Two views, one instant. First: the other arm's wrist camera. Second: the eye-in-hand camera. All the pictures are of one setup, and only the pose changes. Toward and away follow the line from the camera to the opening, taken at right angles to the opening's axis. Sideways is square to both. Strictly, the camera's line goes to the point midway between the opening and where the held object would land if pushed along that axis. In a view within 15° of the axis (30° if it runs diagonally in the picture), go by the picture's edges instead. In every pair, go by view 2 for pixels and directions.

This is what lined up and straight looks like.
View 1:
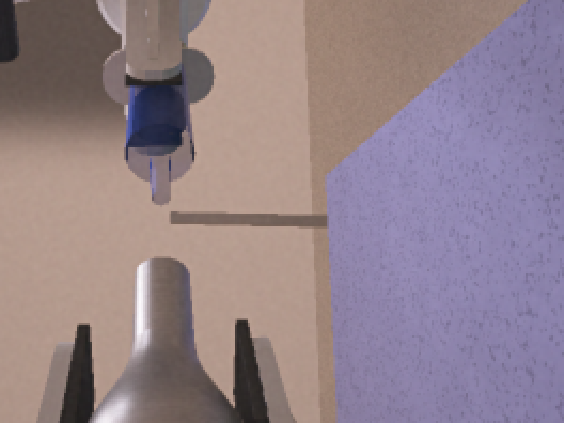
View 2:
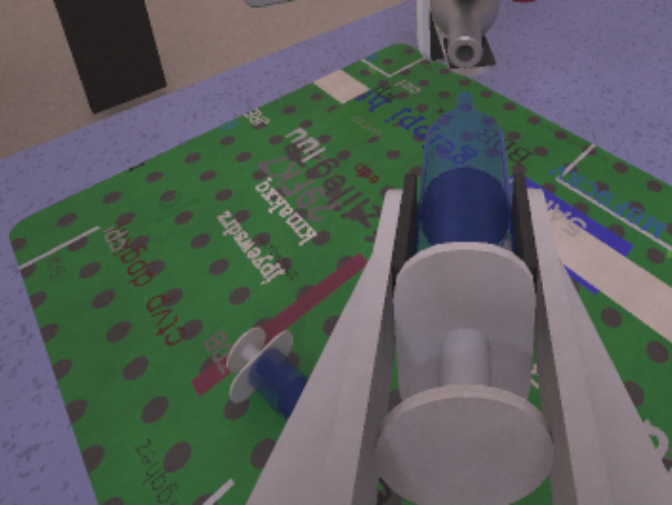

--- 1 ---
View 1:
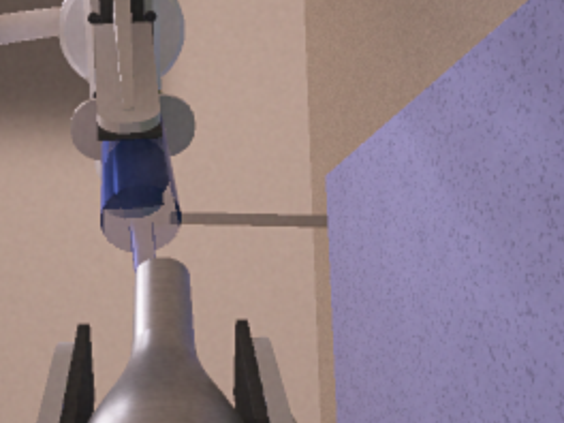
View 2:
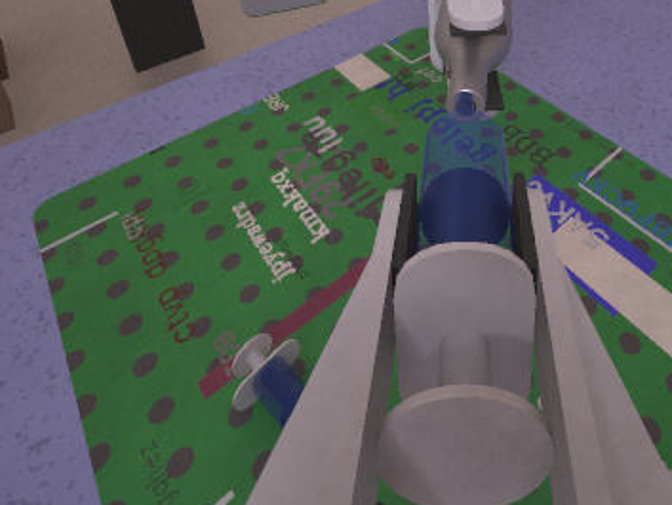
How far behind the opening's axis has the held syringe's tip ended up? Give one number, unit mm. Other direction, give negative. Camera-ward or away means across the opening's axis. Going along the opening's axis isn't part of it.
-3.4
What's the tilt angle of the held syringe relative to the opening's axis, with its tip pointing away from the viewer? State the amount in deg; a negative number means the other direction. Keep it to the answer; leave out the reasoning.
4
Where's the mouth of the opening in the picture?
(465, 107)
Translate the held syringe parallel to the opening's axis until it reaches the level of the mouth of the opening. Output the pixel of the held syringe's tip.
(465, 97)

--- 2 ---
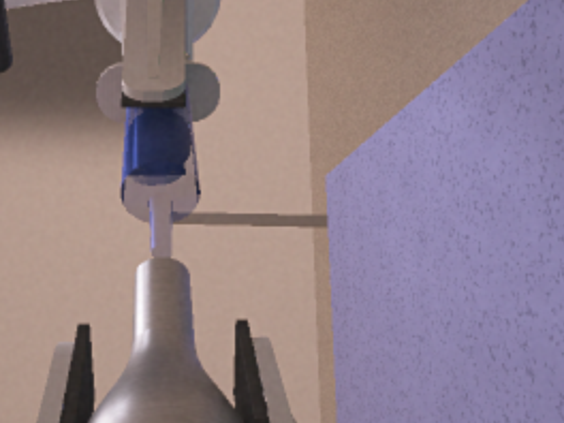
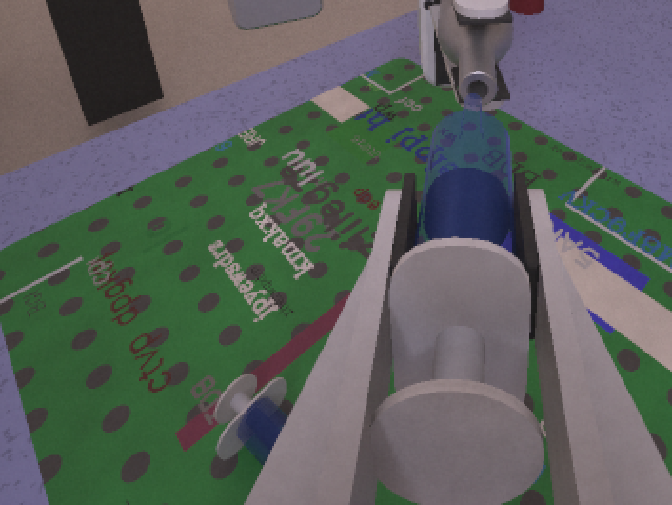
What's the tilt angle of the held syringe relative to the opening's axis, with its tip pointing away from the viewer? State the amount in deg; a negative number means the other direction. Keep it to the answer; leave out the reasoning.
0
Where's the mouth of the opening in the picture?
(477, 90)
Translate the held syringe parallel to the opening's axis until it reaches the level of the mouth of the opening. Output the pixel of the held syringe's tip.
(472, 90)

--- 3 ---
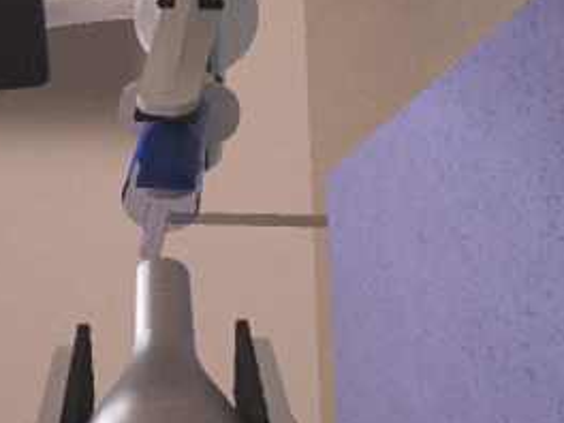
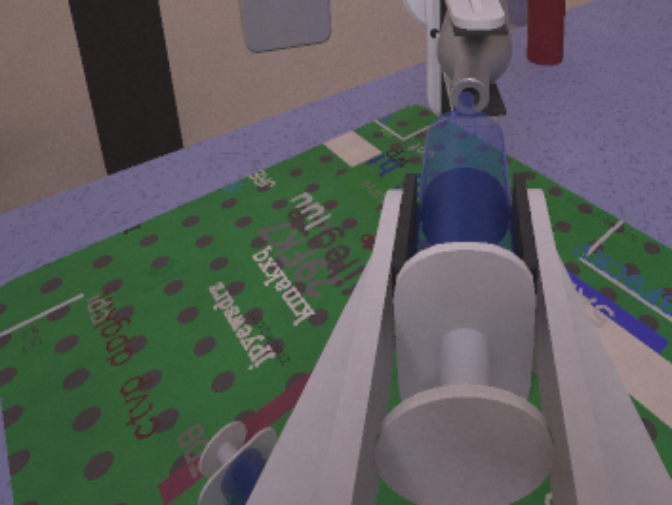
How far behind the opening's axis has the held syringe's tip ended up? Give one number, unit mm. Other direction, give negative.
-2.5
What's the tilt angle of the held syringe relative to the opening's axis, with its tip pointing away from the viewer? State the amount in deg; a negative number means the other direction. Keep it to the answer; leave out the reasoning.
-7
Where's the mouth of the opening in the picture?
(469, 97)
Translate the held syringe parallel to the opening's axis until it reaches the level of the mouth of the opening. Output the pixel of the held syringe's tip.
(465, 89)

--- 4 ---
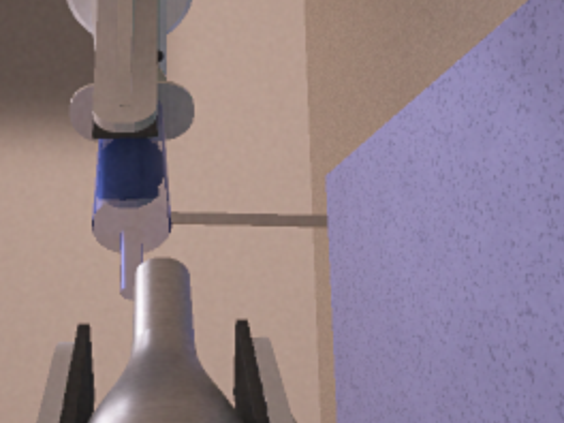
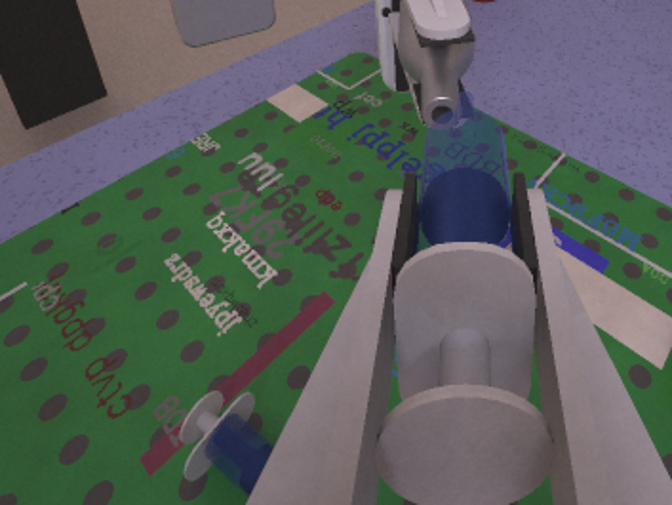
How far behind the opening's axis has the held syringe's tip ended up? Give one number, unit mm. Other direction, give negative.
-6.1
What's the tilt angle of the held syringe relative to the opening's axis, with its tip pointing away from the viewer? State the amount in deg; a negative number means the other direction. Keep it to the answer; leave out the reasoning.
2
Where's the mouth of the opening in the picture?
(442, 114)
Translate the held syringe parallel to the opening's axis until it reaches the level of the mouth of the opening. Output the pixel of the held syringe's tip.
(464, 93)

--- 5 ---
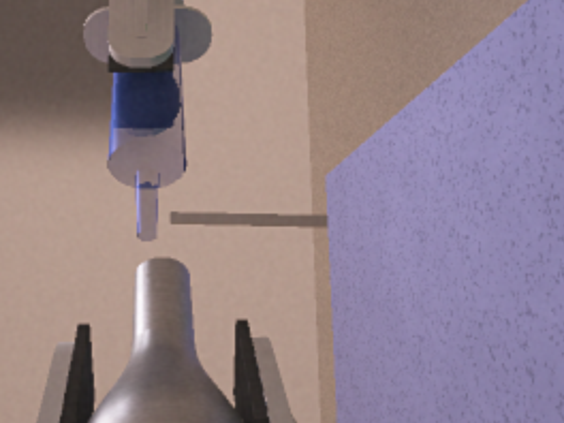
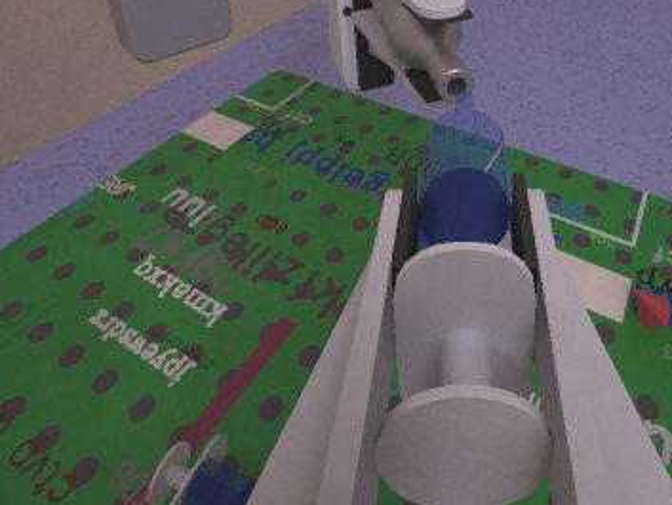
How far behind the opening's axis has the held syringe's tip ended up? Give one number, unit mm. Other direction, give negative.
-3.4
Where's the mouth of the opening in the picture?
(456, 86)
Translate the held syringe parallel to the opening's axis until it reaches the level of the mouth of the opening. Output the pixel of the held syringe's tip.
(453, 78)
